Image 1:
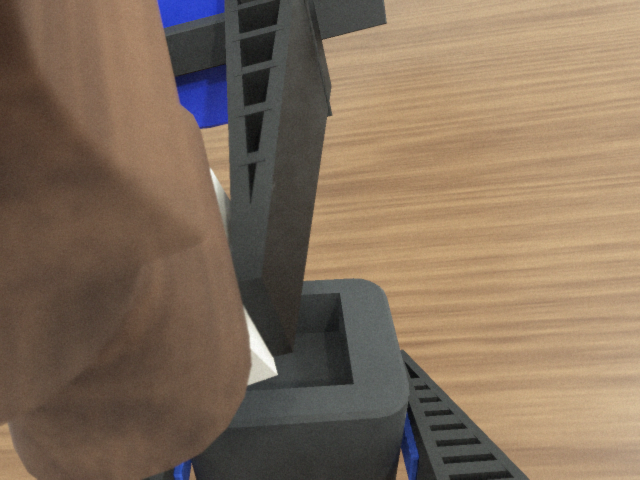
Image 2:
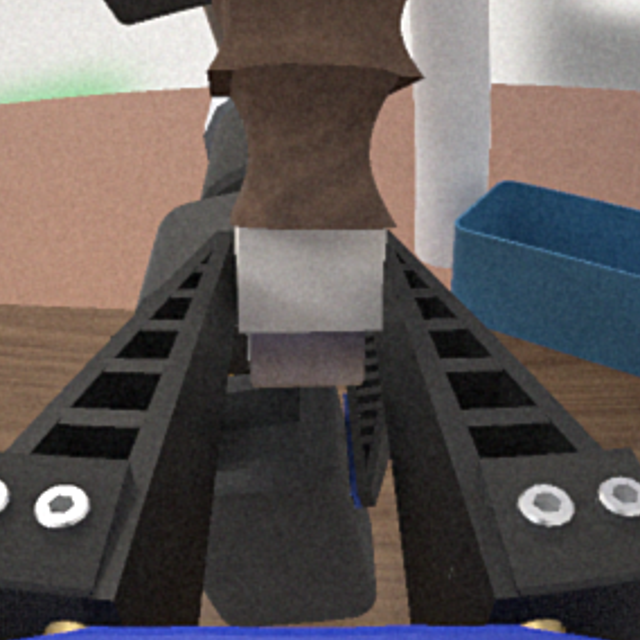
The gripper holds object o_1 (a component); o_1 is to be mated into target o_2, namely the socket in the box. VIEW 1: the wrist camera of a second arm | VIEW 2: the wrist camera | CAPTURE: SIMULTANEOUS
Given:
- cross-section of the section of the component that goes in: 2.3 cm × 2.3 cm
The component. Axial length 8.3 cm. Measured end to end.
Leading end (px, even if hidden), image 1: (203, 334)
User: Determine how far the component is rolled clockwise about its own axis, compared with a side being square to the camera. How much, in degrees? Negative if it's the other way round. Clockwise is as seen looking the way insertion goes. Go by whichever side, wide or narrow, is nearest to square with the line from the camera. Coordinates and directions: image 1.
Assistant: +34
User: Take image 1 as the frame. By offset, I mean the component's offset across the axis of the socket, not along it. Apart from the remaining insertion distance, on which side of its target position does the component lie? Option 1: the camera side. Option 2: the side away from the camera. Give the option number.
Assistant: 1
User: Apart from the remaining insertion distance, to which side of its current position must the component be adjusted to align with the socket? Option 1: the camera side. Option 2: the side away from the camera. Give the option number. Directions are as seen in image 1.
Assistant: 2
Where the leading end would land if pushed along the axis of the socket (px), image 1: (209, 364)
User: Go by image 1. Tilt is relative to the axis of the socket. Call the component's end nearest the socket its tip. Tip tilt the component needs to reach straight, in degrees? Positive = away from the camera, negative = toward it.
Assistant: -22°
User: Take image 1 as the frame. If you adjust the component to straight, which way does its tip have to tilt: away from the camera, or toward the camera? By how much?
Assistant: Toward the camera, 22 degrees
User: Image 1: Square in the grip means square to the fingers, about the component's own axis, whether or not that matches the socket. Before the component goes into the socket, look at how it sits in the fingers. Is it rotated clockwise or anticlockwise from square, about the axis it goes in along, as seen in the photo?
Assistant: It's rotated anticlockwise from square.
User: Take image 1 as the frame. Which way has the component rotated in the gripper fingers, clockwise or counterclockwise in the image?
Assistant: Counterclockwise
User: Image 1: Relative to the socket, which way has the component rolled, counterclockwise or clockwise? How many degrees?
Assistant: Counterclockwise, 10 degrees
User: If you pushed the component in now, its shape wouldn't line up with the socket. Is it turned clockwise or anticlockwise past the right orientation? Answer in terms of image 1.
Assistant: It's turned anticlockwise past it.
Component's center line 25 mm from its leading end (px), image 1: (143, 283)
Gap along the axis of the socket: 8.8 mm
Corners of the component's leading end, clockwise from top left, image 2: (250, 358), (341, 356), (360, 384), (254, 387)
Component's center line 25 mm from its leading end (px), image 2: (302, 258)
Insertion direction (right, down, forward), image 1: [0.00, 0.79, 0.61]
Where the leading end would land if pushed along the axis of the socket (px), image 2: (310, 399)
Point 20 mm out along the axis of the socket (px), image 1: (281, 265)
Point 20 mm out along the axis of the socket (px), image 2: (217, 360)
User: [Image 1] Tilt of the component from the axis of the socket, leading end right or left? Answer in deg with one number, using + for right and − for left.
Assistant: +15
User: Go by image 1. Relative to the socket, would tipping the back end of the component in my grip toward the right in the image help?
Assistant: Yes
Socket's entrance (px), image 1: (285, 338)
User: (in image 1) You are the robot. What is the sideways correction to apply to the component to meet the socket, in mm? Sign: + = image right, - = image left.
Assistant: +15.9 mm
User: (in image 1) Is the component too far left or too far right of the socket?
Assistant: left
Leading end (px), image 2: (301, 371)
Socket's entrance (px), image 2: (243, 427)
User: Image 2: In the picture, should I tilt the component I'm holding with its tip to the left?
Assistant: No
